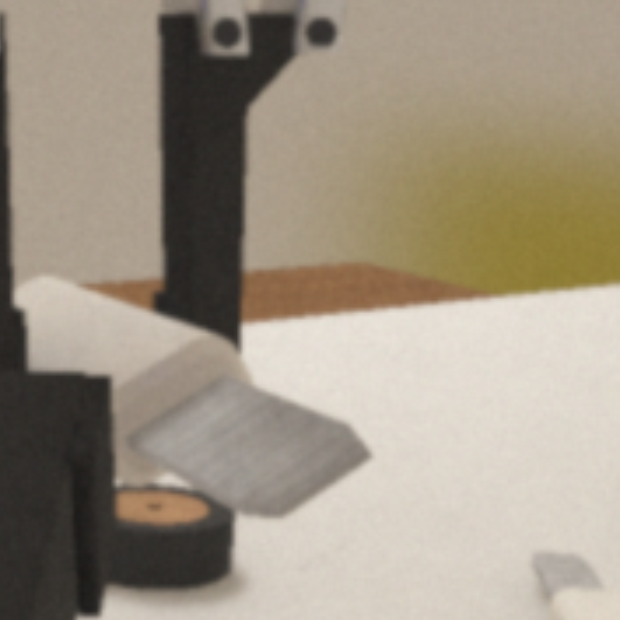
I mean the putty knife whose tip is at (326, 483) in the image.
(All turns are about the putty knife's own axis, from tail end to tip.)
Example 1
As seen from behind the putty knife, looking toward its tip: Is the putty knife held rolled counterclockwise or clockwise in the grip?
clockwise
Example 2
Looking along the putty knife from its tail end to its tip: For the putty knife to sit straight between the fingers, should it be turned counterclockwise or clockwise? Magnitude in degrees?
counterclockwise, 28°
